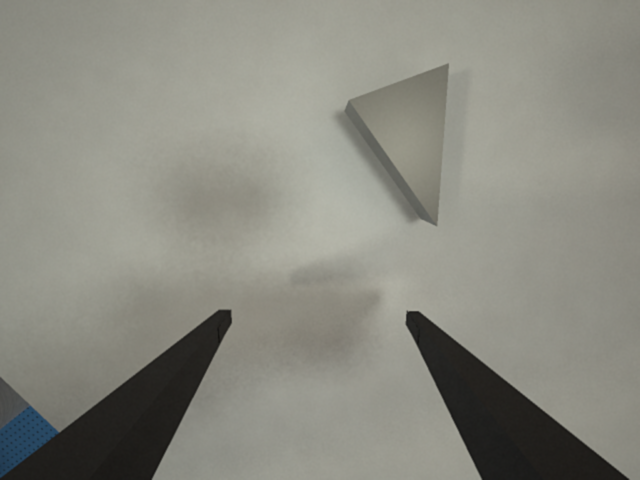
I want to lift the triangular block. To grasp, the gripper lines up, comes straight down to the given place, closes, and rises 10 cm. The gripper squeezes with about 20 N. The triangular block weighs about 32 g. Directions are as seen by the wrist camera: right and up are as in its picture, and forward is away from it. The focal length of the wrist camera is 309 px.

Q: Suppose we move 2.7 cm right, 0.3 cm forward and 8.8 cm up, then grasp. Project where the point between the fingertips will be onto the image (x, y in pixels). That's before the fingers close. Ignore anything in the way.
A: (375, 127)

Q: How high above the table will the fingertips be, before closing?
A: 1.4 cm

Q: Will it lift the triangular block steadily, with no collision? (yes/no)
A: yes
